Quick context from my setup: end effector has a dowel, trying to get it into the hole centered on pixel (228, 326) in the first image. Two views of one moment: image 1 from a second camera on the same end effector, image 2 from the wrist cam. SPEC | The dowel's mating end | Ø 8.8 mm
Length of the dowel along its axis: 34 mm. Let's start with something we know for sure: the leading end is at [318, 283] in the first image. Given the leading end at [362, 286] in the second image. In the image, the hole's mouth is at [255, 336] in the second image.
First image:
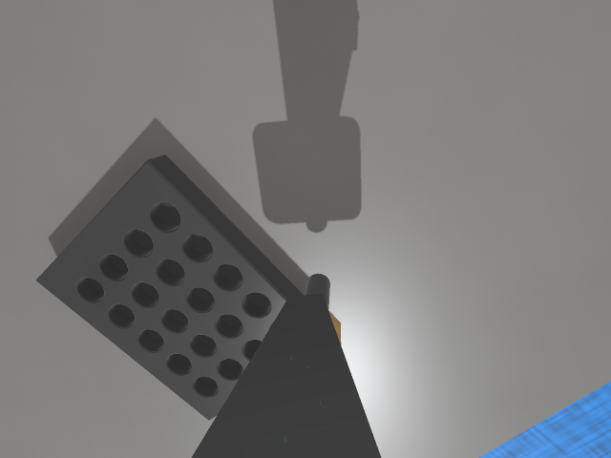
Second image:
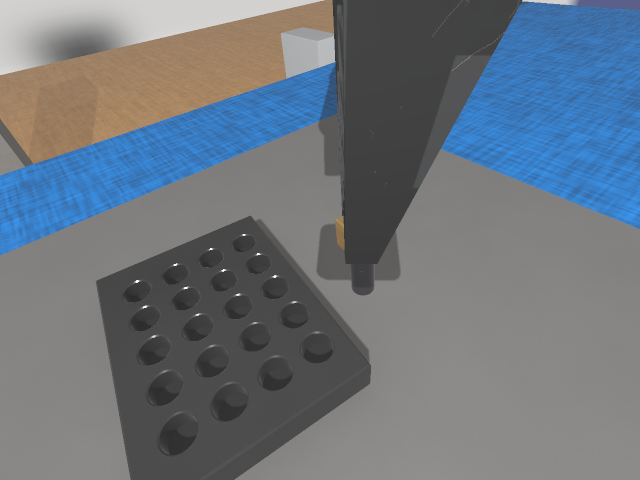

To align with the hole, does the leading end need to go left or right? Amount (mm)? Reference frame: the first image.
29.6 mm left
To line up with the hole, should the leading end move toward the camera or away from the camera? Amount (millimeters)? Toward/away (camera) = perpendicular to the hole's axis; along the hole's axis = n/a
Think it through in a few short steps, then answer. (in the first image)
The first image: leading end at [318, 283], hole at [228, 326]
The second image: leading end at [362, 286], hole at [255, 336]
Let g be the gap along the axis, d the offset away from the first image's camera, and s the offset to the right in the first image
s ≈ 29.6 mm
In the first image it looks -26.0 mm out along the axis: 0.65 g + 0.75 d - 0.12 s = -26.0
In the second image it looks 1.0 mm out along the axis: 0.56 g - 0.53 d - 0.64 s = 1.0
Solving: g = 4.0 mm, d = -33.4 mm
Answer: 33.4 mm away
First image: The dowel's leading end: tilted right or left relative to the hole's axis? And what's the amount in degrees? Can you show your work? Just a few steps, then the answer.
Leading end at [318, 283]
10 mm back along its center line: [316, 298]
If it were straight, that would be at [317, 298]
The difference has a component of 1.0 px left
At about 2.87 px/mm, that's 1.0 / 2.87 = 0.3 mm
Its back end leans asin(0.3 / 10) = 2° that way, so its leading end points right
Answer: 2° right
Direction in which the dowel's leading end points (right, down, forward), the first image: [0.10, -0.35, 0.93]
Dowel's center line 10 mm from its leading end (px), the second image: [362, 269]
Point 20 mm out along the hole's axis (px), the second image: [242, 303]
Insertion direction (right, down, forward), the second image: [0.07, 0.73, 0.68]
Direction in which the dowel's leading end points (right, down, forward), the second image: [0.11, 0.72, 0.68]
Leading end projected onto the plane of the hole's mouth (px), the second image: [362, 292]
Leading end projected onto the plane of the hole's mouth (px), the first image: [318, 278]
